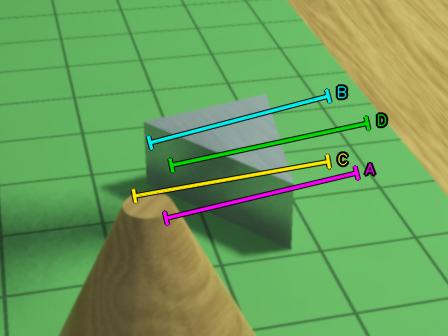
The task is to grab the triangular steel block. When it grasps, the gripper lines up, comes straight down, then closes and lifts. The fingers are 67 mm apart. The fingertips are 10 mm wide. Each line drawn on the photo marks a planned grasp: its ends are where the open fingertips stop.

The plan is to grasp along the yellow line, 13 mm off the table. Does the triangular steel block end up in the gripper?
Yes
